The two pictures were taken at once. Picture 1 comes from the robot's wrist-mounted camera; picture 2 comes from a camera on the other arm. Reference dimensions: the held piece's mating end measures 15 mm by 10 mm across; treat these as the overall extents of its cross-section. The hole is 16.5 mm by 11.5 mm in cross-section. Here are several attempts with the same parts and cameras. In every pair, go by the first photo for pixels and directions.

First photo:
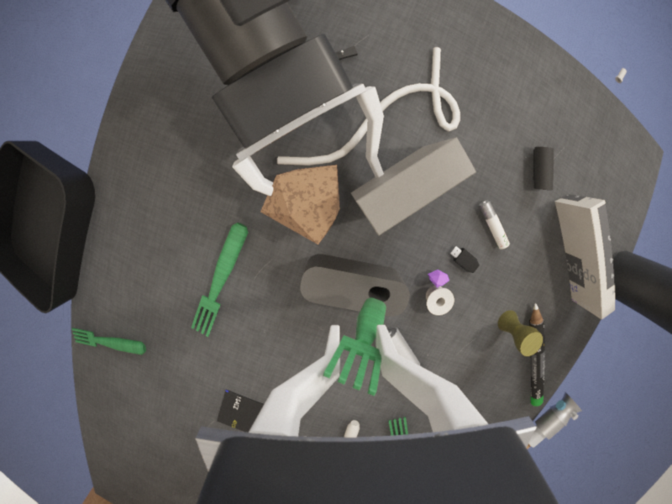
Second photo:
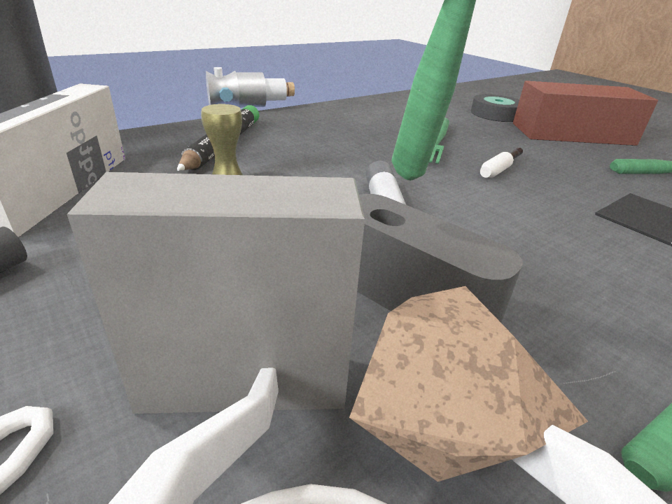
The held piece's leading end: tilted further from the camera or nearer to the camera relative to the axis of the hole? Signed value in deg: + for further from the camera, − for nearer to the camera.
13

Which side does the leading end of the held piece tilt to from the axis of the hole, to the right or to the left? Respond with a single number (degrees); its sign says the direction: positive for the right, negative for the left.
7

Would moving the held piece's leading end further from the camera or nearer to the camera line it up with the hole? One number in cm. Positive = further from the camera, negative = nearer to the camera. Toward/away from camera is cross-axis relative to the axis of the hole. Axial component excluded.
0.27

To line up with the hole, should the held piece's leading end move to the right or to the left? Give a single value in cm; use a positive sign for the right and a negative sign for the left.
0.49

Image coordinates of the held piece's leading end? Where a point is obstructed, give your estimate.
[375, 305]

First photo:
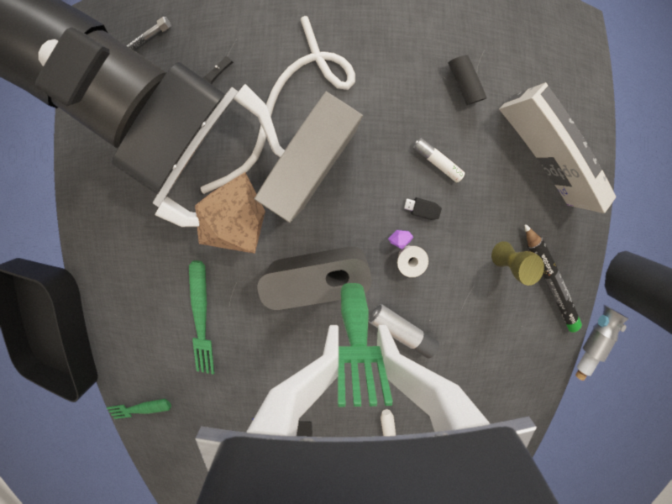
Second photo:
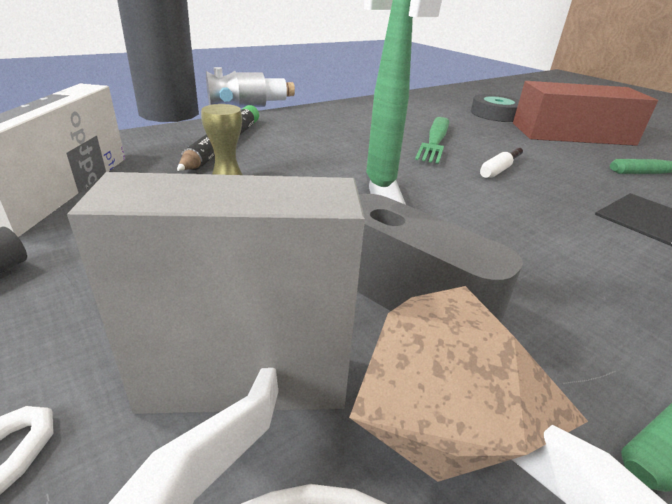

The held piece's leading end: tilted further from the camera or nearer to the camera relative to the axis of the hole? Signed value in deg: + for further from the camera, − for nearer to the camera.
0

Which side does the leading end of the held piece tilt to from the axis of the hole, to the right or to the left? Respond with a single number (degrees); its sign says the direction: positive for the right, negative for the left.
0

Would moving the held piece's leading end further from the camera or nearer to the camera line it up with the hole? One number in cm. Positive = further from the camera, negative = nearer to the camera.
-0.35

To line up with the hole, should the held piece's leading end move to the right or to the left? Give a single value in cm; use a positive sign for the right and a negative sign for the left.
-0.95

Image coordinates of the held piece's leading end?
[352, 288]

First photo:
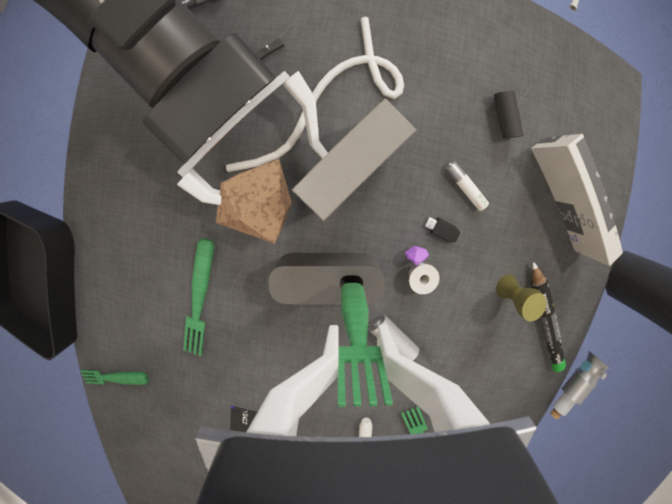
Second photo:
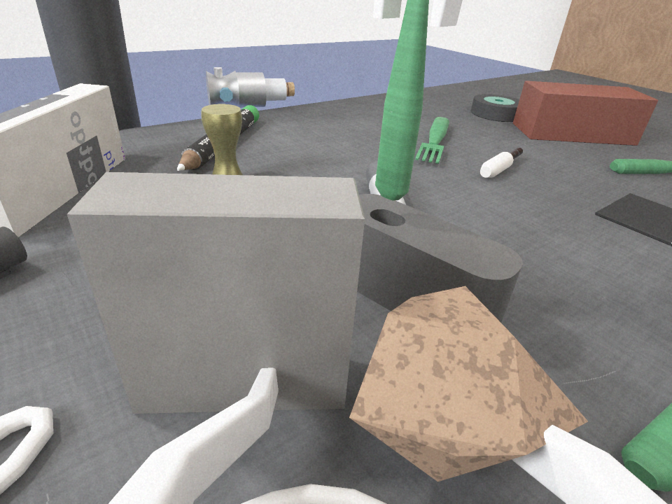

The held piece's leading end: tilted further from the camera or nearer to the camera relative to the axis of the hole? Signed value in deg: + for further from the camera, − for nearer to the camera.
0

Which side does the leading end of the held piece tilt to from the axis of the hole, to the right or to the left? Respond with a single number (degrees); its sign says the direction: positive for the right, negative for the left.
0

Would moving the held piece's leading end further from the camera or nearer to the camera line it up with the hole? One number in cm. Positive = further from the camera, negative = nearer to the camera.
0.00

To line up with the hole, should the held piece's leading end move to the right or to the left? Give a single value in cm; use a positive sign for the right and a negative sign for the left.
0.00

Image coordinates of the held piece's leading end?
[352, 288]

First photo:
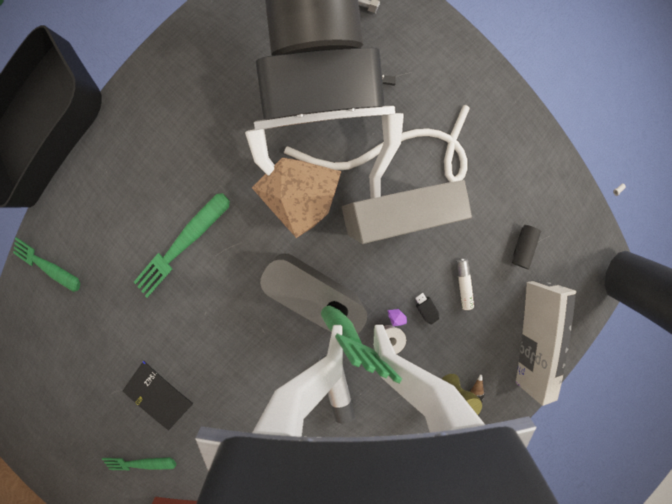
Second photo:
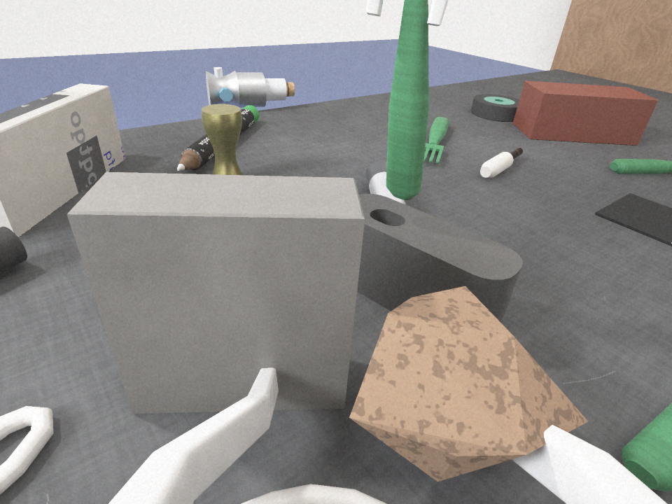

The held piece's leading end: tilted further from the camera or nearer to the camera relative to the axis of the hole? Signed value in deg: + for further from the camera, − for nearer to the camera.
7

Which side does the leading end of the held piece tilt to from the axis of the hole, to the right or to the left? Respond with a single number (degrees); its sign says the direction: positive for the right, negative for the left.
-6

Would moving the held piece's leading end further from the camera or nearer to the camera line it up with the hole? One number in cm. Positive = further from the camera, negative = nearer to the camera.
0.23

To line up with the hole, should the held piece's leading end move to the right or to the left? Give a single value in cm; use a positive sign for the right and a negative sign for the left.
0.46

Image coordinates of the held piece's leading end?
[331, 314]

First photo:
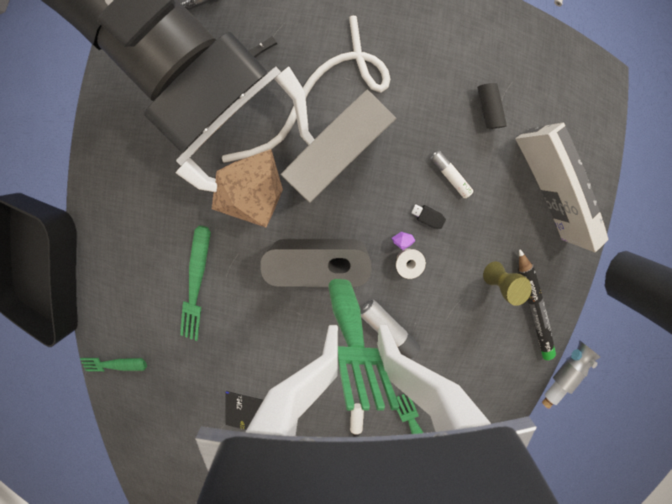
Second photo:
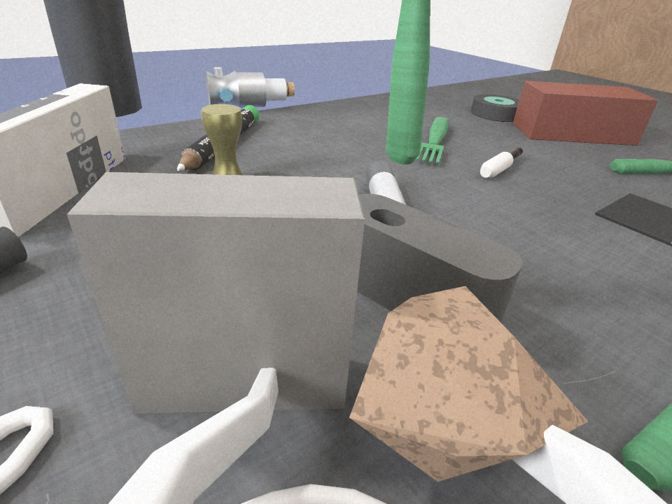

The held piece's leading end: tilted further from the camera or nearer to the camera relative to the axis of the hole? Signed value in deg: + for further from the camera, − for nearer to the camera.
-3

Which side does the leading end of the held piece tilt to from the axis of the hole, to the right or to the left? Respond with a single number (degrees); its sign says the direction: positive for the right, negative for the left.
-6

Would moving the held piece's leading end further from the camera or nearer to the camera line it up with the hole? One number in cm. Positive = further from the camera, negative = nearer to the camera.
-0.51

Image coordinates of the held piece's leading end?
[339, 283]

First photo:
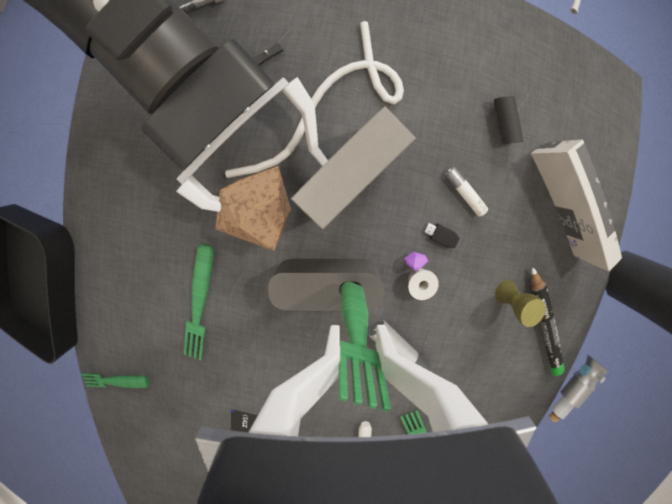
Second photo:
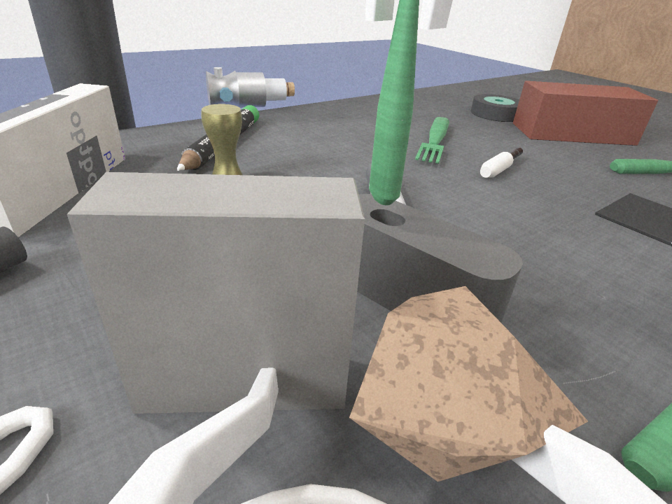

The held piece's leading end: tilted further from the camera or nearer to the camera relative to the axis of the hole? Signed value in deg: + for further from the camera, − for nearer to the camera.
0

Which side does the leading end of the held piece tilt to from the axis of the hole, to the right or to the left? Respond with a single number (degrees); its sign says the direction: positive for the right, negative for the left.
0

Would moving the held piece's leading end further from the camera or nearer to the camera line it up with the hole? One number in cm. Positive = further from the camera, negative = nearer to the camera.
0.45

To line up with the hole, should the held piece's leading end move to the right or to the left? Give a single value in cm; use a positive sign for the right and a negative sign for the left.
-0.10

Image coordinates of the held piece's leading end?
[352, 288]
